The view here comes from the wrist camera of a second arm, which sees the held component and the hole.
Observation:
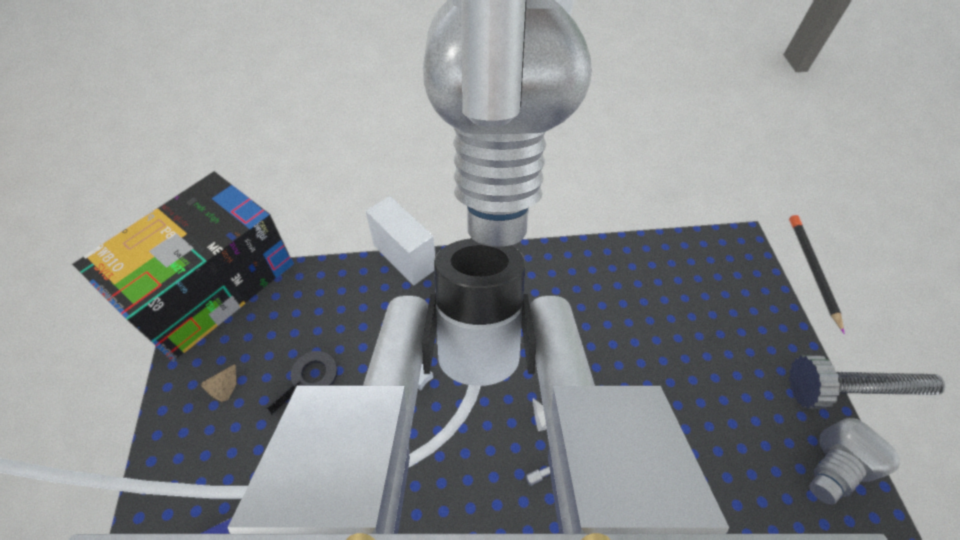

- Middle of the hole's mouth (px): (479, 260)
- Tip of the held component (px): (496, 231)
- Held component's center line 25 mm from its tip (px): (499, 146)
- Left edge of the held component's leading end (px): (468, 231)
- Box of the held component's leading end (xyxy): [468, 218, 525, 246]
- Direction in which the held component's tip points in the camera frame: [-0.01, 0.83, 0.56]
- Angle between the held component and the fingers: 0 deg
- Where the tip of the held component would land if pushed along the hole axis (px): (496, 261)
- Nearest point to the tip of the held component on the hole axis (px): (479, 230)

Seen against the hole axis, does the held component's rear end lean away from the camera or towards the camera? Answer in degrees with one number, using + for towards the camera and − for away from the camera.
0

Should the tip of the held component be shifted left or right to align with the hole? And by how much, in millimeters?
Left, 4.8 mm

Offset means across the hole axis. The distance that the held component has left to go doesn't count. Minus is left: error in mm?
4.8 mm
